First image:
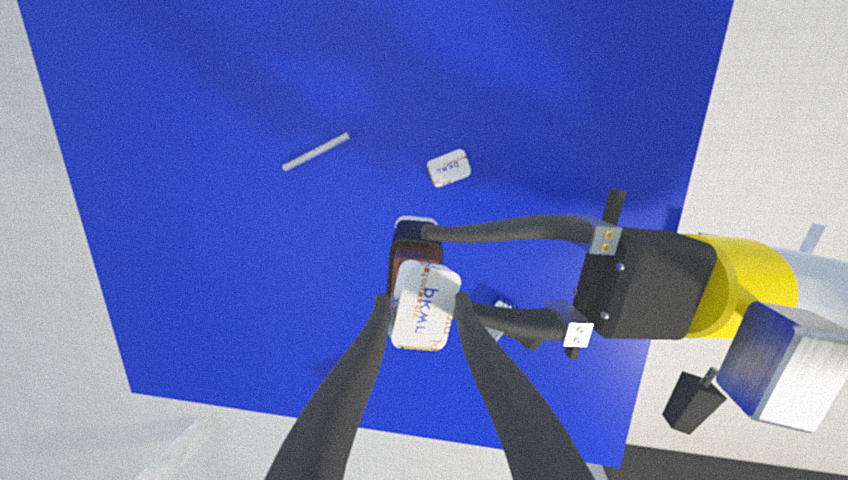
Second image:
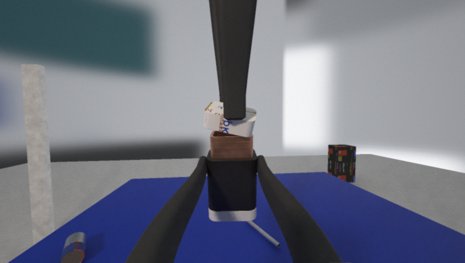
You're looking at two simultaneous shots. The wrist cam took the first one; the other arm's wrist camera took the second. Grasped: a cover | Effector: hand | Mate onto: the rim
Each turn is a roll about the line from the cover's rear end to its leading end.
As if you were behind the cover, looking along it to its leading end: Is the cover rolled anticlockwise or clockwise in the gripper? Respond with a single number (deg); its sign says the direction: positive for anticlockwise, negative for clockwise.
-15
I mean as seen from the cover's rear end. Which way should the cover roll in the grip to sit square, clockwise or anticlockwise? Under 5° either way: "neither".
Anticlockwise
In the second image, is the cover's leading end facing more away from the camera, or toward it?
Away
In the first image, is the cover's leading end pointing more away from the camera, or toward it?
Away
